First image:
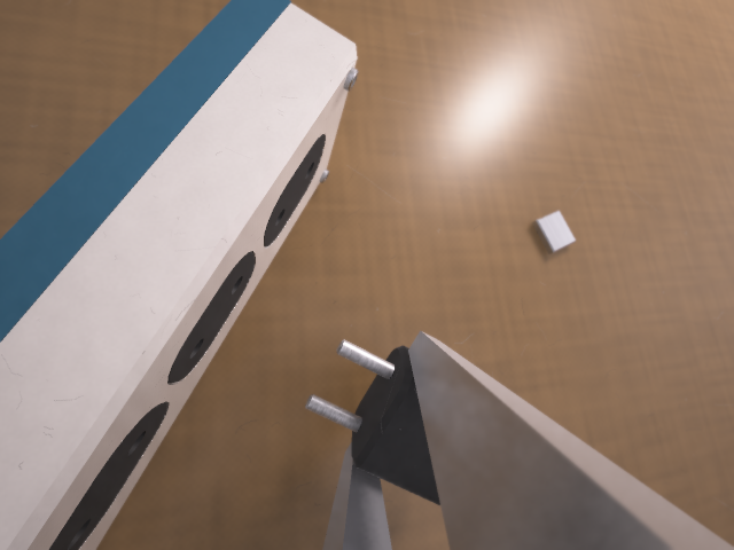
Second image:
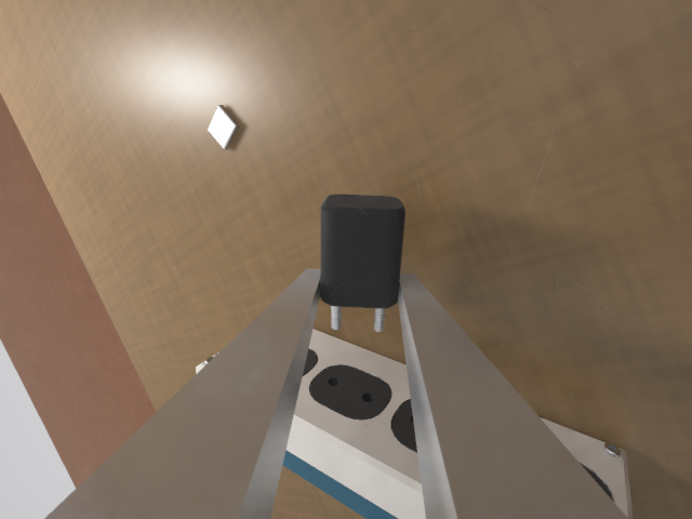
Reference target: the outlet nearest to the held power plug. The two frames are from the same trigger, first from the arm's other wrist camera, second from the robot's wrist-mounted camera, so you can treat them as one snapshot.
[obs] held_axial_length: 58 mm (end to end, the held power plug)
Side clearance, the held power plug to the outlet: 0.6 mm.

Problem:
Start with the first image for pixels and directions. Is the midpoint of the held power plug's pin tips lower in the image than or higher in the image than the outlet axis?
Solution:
Lower
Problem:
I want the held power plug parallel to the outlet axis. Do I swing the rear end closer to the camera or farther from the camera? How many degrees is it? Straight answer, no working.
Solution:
0 degrees
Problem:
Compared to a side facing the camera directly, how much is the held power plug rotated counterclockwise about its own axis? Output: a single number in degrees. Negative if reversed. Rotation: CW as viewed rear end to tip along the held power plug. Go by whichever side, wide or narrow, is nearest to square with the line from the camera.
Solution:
27
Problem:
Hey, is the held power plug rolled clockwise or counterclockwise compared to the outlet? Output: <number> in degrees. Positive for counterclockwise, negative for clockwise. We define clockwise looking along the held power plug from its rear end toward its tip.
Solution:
29
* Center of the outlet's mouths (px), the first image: [217, 315]
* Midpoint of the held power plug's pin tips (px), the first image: [323, 373]
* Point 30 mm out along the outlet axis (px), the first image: [318, 365]
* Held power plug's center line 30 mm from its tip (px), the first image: [414, 418]
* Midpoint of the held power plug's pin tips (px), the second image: [357, 328]
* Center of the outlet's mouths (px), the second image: [350, 389]
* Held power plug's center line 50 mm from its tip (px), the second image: [362, 220]
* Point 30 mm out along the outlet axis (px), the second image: [352, 334]
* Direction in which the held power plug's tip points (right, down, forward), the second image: [-0.03, 0.94, 0.34]
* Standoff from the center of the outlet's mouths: 32.6 mm
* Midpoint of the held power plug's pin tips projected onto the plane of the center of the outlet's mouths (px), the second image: [354, 388]
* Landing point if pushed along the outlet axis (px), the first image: [216, 321]
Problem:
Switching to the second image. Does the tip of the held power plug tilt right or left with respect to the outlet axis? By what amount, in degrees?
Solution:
0 degrees
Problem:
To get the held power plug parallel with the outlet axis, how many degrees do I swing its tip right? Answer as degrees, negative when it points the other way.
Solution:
0
